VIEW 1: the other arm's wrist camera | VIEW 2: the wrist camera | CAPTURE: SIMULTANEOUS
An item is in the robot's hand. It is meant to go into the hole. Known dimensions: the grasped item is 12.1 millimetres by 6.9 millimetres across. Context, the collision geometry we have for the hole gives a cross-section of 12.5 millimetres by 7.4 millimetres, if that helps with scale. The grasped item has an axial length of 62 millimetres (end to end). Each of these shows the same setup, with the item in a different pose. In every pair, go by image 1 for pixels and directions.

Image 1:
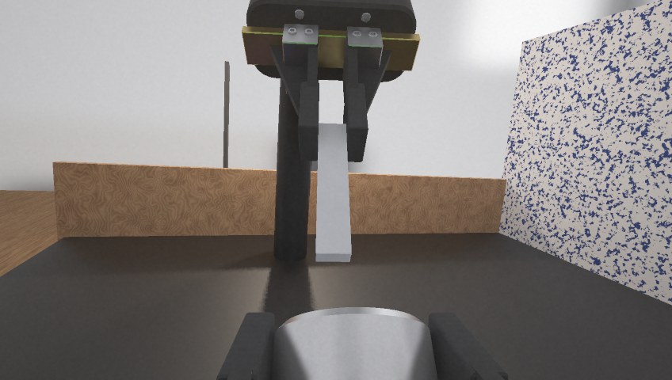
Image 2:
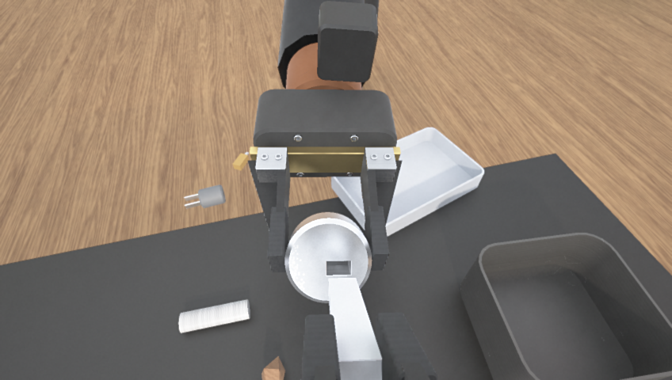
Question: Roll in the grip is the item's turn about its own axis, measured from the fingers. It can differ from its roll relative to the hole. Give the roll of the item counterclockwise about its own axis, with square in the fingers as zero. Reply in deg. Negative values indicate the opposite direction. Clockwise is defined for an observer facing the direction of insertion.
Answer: 0
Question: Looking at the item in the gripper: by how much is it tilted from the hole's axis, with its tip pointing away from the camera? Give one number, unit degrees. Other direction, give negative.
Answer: 0
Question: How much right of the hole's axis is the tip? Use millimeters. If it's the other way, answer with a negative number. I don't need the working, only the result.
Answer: 0.0
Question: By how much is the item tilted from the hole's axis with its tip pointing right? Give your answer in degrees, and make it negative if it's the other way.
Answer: 0
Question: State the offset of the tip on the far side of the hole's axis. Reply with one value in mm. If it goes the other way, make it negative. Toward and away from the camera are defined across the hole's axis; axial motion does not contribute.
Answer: 0.0
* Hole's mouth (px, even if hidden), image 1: [333, 330]
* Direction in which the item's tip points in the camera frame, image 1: [0.01, 0.81, -0.58]

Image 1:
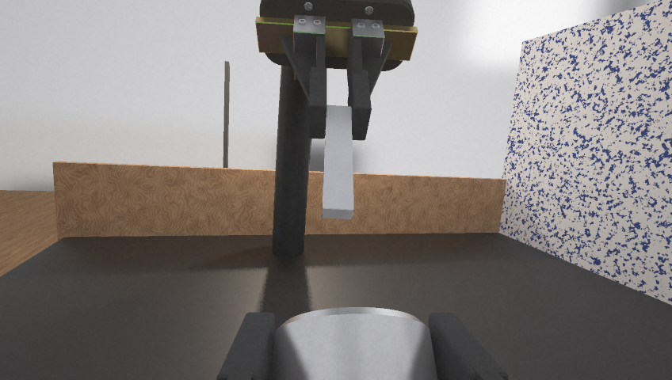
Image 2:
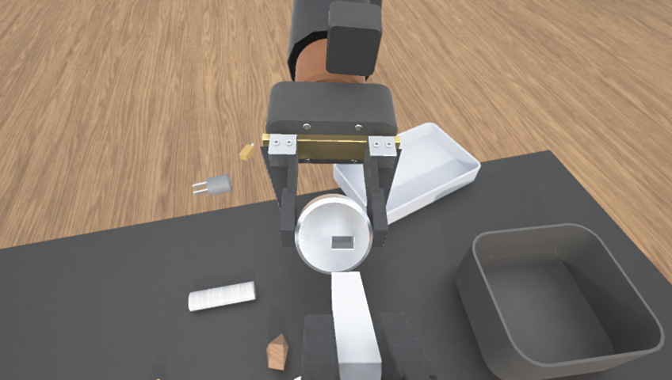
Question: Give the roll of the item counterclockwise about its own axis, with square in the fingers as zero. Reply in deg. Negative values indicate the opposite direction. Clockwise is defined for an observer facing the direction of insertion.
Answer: 0
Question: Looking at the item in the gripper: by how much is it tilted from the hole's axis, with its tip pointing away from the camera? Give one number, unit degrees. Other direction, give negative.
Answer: -3
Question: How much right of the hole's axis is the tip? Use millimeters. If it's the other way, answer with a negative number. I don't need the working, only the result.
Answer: 1.8
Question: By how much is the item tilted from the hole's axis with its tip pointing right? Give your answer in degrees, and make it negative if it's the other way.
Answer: -1
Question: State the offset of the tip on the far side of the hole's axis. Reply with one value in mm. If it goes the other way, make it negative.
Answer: 5.1
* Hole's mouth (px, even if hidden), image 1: [333, 330]
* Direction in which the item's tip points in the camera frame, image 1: [-0.01, 0.79, -0.62]

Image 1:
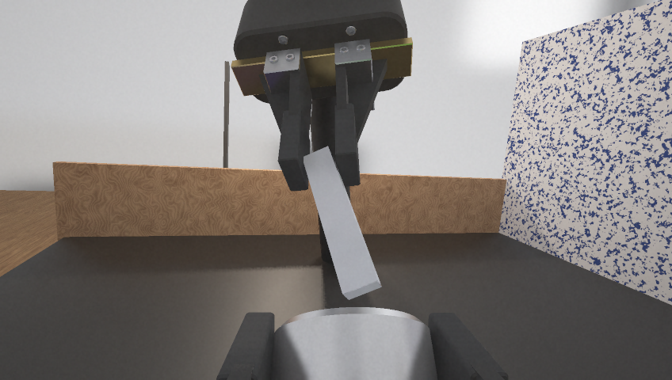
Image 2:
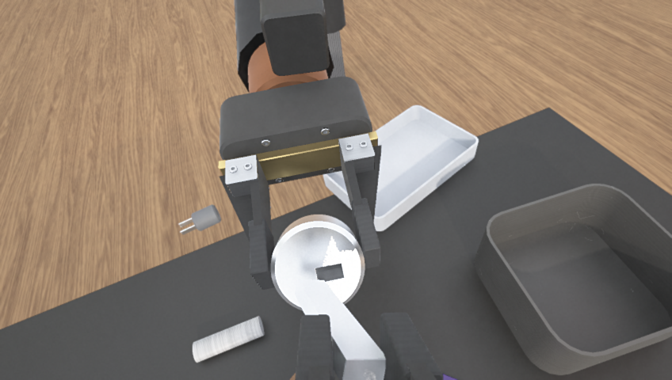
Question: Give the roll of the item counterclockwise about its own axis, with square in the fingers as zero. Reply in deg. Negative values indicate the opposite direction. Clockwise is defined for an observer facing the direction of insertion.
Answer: -10
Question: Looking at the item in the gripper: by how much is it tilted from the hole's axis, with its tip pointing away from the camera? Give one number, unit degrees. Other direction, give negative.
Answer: -2
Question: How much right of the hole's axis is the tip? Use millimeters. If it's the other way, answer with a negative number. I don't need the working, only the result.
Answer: 9.5
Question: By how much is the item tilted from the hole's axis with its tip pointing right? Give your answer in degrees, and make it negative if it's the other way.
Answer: 15
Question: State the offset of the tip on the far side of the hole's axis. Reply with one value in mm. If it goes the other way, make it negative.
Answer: 0.9
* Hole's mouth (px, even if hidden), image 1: [333, 330]
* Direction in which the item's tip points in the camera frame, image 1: [0.27, 0.76, -0.59]

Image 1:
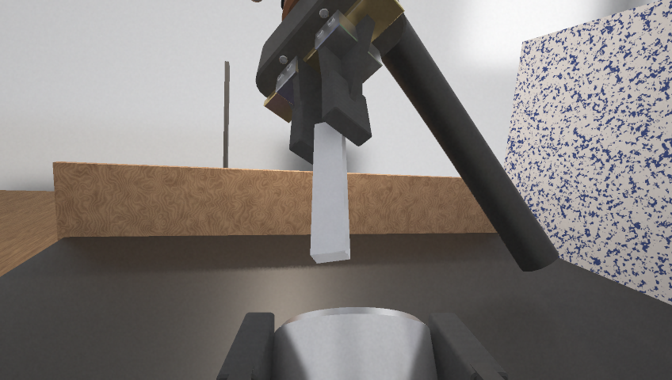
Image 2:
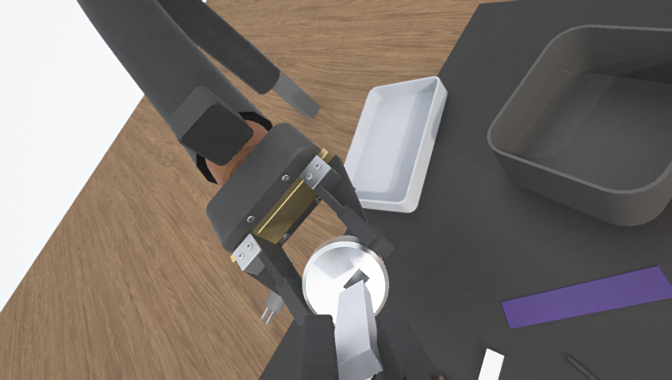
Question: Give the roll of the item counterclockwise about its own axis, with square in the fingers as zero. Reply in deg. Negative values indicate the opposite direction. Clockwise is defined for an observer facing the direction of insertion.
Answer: 30
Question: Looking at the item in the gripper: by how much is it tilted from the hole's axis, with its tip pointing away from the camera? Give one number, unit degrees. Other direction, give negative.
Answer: 0
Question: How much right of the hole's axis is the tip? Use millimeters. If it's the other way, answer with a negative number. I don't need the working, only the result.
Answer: -0.9
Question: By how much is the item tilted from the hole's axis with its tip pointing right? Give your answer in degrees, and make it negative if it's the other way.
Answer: 0
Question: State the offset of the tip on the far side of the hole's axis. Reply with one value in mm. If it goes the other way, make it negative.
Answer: -2.2
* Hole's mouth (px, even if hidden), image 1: [333, 330]
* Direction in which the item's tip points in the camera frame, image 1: [0.01, 0.81, -0.58]

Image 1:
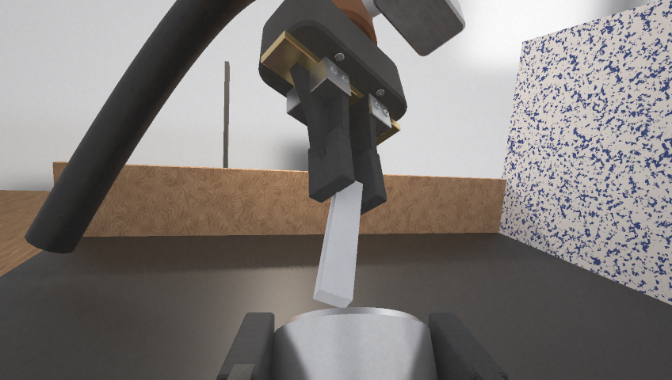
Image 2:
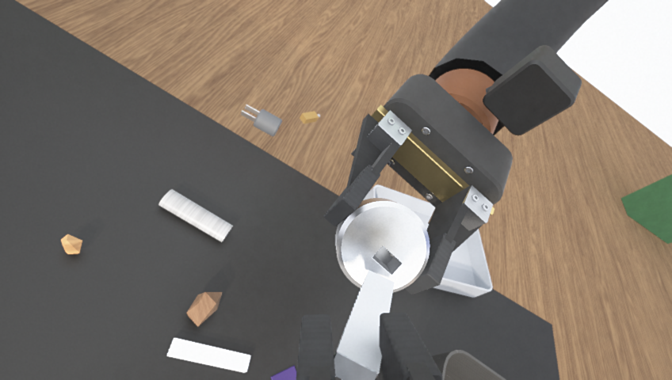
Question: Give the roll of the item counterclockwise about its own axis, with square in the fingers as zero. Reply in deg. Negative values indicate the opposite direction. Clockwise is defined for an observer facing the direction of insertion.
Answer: -22
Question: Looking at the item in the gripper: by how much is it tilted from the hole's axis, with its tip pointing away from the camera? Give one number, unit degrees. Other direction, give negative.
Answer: -13
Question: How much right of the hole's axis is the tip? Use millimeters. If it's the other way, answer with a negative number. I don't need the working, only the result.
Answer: -0.4
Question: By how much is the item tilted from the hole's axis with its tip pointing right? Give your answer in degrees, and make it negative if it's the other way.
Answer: -7
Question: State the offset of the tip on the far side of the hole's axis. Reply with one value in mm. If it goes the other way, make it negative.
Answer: 8.8
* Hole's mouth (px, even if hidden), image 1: [333, 330]
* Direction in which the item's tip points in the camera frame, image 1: [-0.11, 0.66, -0.75]

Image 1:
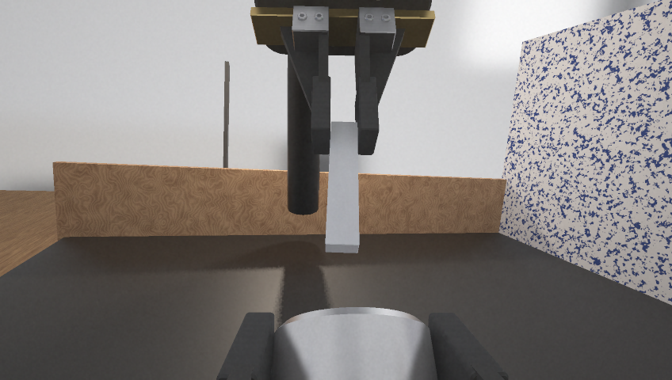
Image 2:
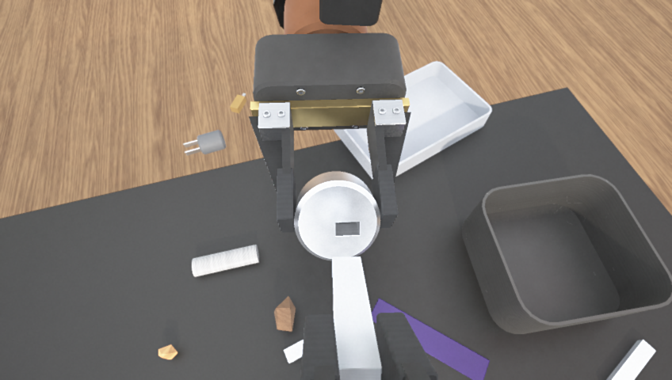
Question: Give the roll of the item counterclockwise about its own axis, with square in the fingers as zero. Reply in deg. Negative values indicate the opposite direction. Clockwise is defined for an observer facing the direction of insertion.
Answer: 0
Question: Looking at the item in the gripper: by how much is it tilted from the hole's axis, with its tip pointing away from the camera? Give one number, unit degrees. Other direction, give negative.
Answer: 0
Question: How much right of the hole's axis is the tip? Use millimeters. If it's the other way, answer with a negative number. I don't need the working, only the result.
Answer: 3.1
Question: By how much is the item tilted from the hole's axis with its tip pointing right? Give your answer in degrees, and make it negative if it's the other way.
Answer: -2
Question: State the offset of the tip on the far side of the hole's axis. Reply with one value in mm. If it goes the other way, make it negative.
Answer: 4.1
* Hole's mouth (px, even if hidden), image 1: [333, 330]
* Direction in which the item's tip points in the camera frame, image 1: [-0.03, 0.81, -0.58]
